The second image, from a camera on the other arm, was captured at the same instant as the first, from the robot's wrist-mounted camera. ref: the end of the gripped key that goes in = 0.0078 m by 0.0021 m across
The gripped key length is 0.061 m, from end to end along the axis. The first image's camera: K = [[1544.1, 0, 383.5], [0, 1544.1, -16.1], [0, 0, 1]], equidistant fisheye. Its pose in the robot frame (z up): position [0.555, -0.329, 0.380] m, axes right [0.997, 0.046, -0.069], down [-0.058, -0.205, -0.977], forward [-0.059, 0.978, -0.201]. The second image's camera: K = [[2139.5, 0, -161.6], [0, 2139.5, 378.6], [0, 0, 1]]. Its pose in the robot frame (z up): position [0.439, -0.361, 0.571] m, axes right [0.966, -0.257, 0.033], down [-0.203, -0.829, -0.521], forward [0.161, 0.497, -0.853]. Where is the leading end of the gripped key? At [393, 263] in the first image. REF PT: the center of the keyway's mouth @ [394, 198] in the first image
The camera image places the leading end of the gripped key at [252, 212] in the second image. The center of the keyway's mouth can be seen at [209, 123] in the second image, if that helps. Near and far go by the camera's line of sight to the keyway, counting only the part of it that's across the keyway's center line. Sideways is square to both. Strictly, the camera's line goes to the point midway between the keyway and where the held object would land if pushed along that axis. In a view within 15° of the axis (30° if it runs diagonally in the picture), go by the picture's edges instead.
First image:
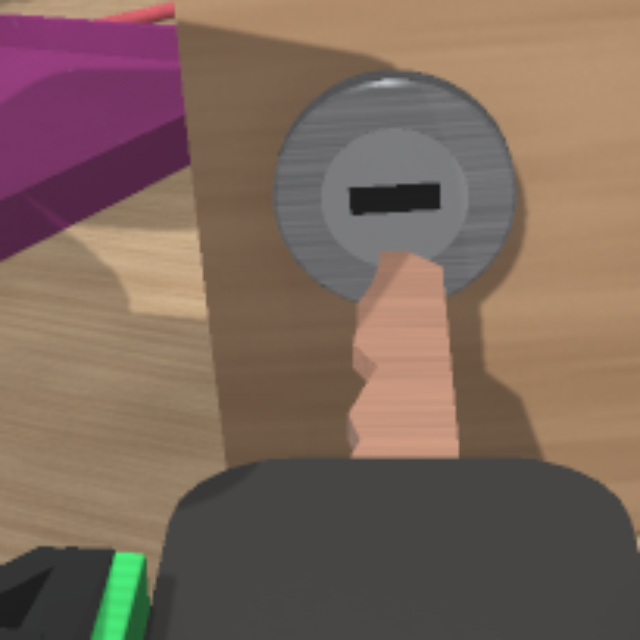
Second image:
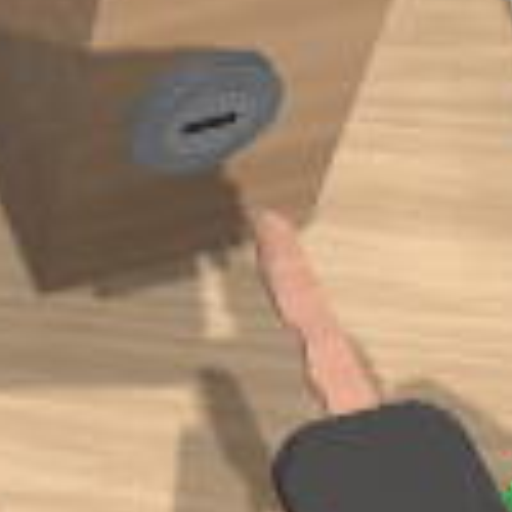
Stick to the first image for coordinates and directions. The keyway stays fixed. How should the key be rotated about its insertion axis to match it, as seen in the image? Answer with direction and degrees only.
counterclockwise 4 degrees

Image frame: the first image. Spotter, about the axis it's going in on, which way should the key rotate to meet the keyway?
Counterclockwise

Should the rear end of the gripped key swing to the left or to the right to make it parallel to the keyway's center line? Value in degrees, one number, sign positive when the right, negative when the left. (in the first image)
0

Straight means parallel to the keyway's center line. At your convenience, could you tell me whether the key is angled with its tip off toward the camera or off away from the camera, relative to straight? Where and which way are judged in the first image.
Toward

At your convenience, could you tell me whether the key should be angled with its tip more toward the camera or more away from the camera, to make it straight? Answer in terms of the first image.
Away
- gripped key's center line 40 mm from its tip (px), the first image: [399, 535]
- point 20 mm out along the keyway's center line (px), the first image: [396, 280]
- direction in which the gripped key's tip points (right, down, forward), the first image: [0.00, -0.25, 0.97]
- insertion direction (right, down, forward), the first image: [0.00, -0.20, 0.98]
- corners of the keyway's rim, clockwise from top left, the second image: [183, 124], [238, 111], [234, 123], [180, 136]
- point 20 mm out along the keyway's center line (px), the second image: [265, 234]
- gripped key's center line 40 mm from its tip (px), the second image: [371, 459]
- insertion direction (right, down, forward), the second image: [-0.30, -0.82, 0.49]
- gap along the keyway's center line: 16 mm
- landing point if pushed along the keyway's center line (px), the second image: [208, 124]
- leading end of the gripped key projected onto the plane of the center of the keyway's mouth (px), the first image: [392, 198]
